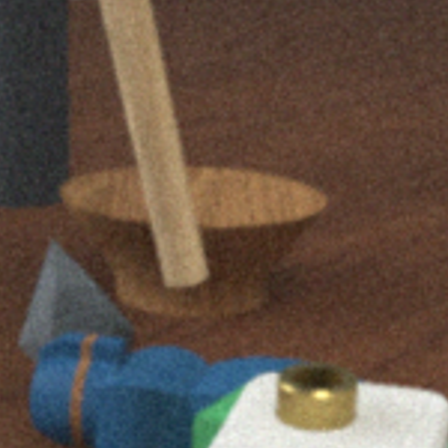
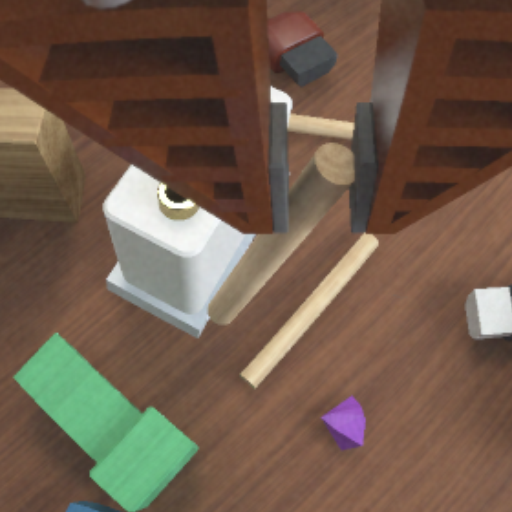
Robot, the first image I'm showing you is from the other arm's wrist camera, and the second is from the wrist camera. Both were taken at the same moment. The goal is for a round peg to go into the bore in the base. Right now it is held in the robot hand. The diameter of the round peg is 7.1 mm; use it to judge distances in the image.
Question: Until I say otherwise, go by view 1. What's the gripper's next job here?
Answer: Swing the round peg's back end 12° right, pivoting on its tip. Shift the round peg 21 mm right and 31 mm toward the camera. Then guide it straight in.
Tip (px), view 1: [186, 278]
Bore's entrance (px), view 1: [317, 377]
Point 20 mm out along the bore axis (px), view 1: [326, 242]
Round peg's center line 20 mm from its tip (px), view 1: [159, 156]
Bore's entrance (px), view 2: [178, 191]
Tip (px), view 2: [221, 311]
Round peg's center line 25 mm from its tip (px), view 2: [249, 274]
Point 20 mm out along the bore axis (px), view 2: [176, 149]
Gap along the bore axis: 3 mm
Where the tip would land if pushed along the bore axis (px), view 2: [221, 315]
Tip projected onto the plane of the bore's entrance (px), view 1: [186, 295]
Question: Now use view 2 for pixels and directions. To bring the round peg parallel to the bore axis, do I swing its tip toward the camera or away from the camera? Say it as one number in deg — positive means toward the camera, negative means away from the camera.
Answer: 2
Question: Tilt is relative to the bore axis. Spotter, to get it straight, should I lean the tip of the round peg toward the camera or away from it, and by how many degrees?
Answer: Toward the camera, 2°
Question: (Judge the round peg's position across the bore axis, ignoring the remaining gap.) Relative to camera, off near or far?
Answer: Near
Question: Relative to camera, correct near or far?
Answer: Far
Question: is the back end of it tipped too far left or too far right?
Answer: right
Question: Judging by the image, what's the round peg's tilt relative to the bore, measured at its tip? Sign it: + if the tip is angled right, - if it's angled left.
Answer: -12°
